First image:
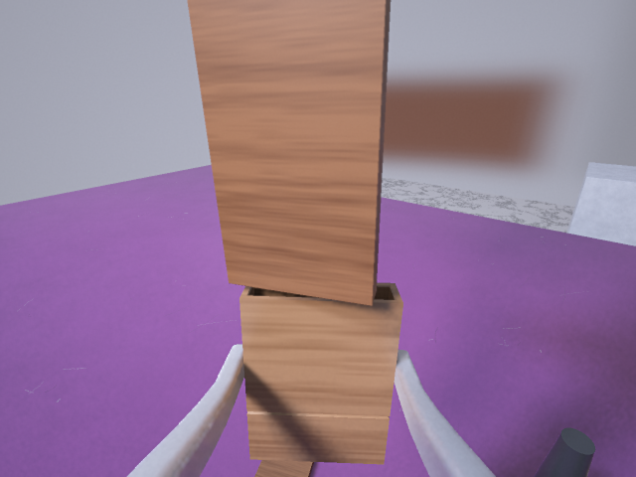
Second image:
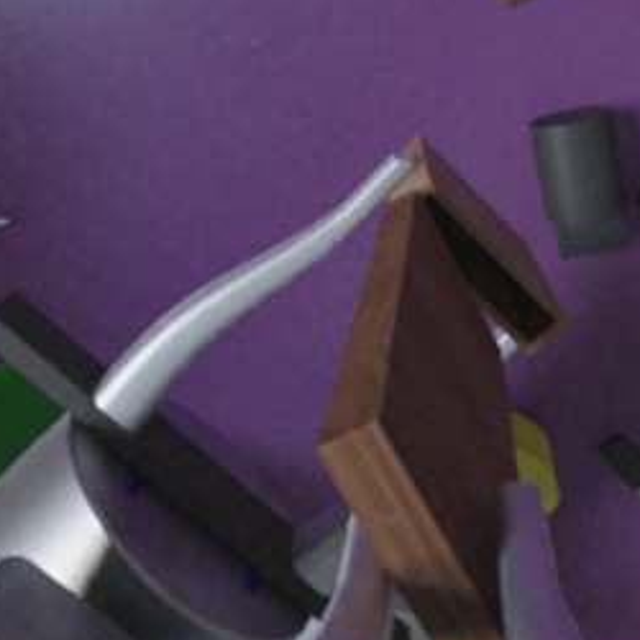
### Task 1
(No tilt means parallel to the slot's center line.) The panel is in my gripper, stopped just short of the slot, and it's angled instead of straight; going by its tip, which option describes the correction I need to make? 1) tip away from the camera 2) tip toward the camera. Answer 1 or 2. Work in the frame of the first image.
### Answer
2
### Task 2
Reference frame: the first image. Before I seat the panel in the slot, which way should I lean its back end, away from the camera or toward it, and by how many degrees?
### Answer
Away from the camera, by 3.0 degrees.
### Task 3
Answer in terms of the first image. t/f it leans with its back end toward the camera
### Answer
true
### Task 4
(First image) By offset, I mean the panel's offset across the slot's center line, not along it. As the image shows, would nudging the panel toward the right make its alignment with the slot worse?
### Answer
No
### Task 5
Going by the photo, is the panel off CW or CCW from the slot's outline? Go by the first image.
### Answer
It's off 16.6° CW.
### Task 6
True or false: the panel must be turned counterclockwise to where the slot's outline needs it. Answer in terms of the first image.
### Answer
True
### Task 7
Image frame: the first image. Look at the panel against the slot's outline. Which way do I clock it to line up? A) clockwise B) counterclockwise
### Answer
B
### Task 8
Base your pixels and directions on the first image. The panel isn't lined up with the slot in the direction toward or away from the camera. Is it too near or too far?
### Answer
Too near
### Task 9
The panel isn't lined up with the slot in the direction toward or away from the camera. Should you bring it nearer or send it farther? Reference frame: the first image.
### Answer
Farther
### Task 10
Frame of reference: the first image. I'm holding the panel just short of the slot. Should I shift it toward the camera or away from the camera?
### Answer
I should shift it away from the camera.
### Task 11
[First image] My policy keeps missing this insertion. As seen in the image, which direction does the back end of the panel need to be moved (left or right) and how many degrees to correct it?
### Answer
Right, 2.7 degrees
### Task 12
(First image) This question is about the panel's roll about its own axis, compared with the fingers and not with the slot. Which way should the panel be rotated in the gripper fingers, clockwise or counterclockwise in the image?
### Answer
Clockwise
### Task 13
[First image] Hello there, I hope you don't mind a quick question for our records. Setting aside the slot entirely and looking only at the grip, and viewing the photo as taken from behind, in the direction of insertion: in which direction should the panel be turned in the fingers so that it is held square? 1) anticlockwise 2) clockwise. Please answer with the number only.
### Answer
2
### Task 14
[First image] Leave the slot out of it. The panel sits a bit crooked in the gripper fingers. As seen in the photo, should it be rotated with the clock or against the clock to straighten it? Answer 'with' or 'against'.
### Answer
with
